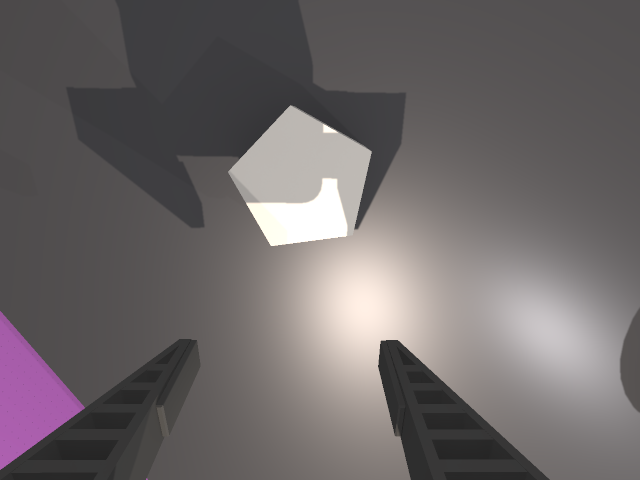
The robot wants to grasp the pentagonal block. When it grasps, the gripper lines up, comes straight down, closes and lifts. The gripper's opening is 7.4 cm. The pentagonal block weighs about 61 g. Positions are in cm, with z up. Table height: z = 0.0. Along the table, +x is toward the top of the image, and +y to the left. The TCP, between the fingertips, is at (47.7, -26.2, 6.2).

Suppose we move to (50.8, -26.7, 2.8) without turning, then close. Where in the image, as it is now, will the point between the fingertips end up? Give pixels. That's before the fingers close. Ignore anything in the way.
(303, 250)

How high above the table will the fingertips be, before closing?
2.8 cm

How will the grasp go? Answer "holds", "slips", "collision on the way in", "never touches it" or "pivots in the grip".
never touches it

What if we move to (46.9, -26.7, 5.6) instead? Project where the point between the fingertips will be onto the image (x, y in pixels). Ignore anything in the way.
(302, 357)

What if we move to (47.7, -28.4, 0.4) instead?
(335, 284)
